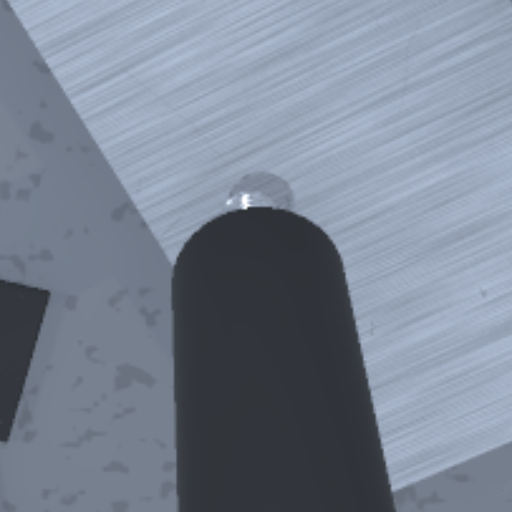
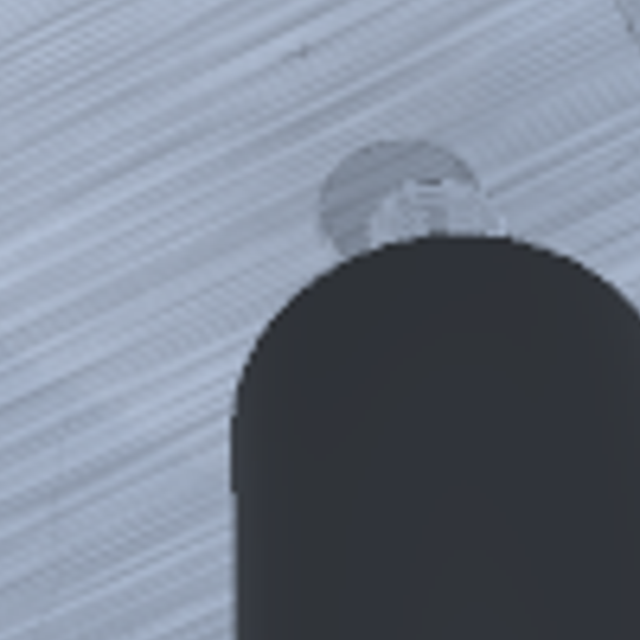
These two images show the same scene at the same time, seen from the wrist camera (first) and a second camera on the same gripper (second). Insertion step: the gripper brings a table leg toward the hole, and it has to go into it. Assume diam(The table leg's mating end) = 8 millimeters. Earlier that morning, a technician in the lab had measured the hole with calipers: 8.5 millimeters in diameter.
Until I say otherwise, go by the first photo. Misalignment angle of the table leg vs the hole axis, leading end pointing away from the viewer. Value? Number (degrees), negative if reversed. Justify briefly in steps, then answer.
Leading end at x=250, y=214
50 mm back along its center line: x=276, y=437
If it were straight, that would be at x=274, y=453
The difference has a component of 15.1 px toward the viewer
At about 7.71 px/mm, that's 15.1 / 7.71 = 2.0 mm
Its rear end leans asin(2.0 / 50) = 2° that way, so its leading end points away from the viewer
=> 2
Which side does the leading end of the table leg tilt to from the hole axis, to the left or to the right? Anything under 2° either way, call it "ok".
ok
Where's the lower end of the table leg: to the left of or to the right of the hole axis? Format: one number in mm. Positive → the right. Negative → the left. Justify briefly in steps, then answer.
Leading end at x=250, y=214, hole at x=261, y=201
Gap along the axis ≈ 2.9 mm
Pushed straight in, it lands at x=249, y=203
Its miss has a component of 12.4 px to the left
Scale that way ≈ 6.99 px/mm
Offset = 12.4 / 6.99 = 1.8 mm
=> -1.8
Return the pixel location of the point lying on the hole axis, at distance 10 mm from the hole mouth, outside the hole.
x=265, y=238
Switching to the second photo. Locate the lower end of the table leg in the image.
x=435, y=235
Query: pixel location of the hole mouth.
x=401, y=216
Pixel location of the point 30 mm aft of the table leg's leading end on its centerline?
x=468, y=560
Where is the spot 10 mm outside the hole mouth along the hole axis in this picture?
x=410, y=303
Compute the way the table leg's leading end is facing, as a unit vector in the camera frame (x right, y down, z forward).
[0.00, -0.39, 0.92]
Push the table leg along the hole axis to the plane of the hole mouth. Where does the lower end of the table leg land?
x=432, y=211
